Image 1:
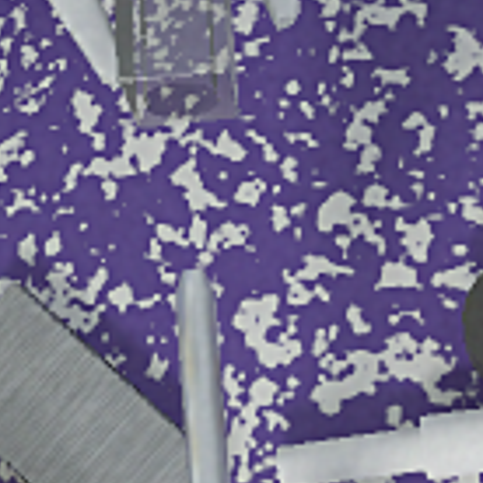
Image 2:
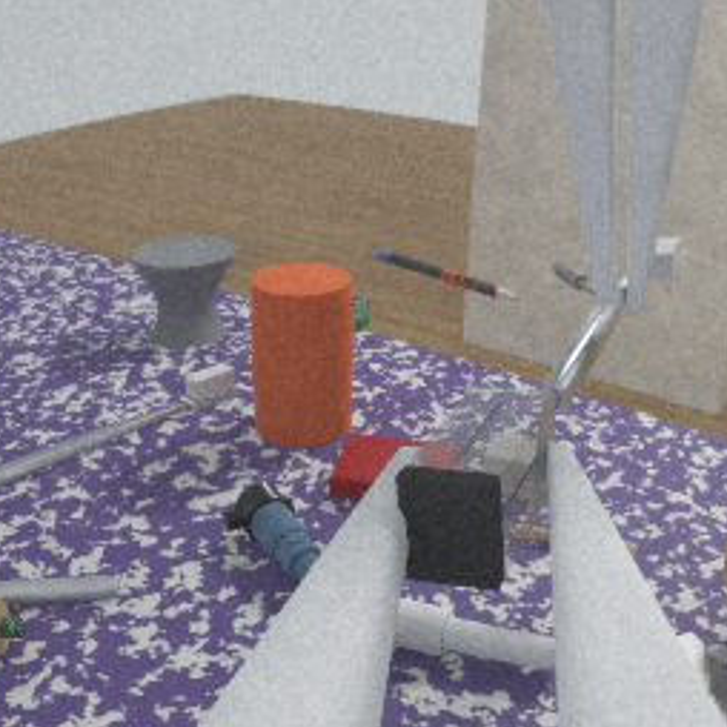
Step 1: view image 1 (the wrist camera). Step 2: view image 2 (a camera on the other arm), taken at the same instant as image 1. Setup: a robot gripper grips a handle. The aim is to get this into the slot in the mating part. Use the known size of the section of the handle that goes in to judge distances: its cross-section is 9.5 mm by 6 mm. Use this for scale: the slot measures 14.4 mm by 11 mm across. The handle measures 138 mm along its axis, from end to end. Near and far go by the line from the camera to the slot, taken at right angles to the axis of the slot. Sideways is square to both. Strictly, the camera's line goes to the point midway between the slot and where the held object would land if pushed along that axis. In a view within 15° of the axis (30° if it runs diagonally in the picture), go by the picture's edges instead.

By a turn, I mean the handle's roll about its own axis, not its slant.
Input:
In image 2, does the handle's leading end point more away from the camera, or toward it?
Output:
toward
